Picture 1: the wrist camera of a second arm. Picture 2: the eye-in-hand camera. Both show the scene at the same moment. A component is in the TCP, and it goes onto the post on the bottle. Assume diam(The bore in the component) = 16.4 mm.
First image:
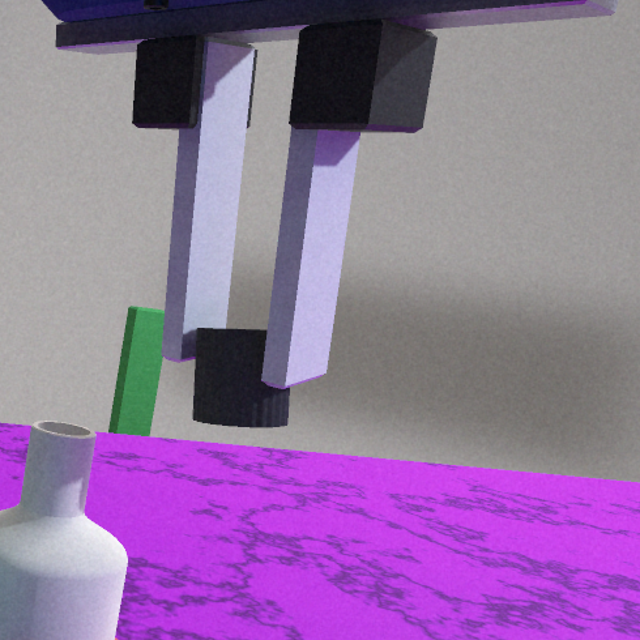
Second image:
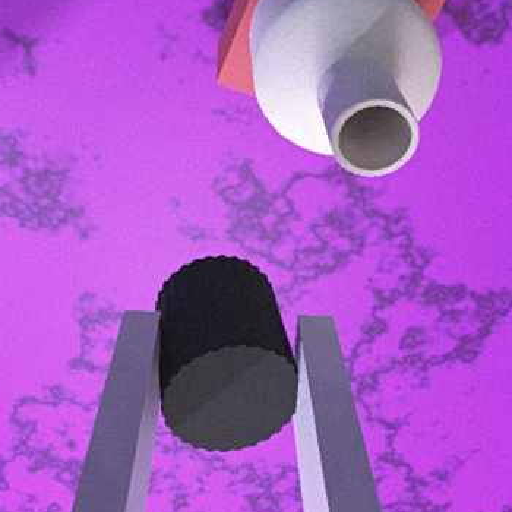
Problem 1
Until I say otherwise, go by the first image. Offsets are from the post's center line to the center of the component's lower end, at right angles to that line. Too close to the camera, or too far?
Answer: Too far.
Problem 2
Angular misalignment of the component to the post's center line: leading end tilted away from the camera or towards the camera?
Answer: Towards
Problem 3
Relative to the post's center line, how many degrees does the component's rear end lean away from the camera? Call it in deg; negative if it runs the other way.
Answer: +4
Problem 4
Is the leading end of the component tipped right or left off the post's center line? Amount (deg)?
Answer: Right, 7°
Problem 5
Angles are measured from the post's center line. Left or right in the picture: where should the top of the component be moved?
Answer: Right
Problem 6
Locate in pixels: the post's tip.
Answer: (63, 428)
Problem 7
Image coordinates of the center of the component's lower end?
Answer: (239, 421)
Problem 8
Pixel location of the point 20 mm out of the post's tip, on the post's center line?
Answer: (77, 341)
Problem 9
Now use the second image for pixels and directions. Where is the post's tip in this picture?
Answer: (374, 138)
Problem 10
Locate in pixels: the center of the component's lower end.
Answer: (215, 304)
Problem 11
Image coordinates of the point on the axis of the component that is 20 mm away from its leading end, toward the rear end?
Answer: (231, 395)
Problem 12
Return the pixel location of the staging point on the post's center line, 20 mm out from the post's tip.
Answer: (403, 206)
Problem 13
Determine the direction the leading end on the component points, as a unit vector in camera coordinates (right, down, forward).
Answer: [-0.14, -0.39, 0.91]
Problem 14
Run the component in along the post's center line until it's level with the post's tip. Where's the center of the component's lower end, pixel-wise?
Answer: (215, 278)
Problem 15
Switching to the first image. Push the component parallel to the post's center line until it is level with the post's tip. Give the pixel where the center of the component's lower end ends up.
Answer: (233, 450)
